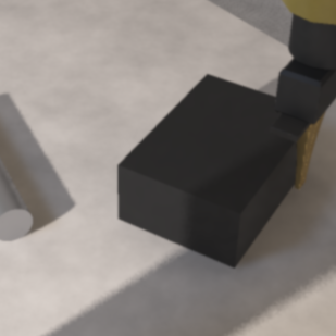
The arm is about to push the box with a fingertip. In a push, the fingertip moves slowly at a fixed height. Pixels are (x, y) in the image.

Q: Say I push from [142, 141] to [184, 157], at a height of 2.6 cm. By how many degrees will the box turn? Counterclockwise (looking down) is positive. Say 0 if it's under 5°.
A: 0
